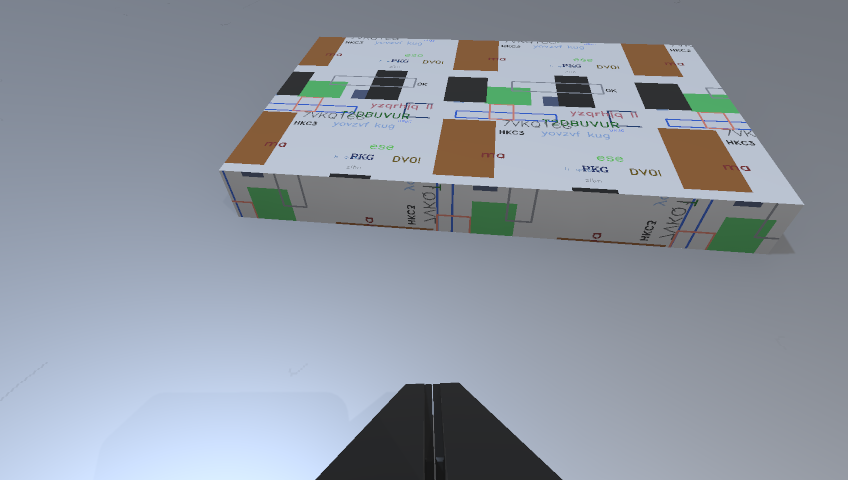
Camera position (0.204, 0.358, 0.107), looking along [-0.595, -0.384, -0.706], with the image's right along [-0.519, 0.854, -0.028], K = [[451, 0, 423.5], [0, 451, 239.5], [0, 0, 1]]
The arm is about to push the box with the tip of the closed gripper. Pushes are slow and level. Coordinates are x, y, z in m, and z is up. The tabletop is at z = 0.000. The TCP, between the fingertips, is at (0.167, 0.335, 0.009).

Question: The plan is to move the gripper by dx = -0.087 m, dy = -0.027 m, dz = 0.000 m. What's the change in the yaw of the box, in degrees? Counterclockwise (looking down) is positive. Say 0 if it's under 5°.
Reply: 0

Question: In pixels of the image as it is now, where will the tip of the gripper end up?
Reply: (490, 172)

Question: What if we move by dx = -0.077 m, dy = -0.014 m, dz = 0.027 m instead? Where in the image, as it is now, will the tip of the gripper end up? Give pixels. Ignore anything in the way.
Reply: (525, 129)

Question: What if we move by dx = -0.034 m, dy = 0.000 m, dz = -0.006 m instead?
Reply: (495, 319)
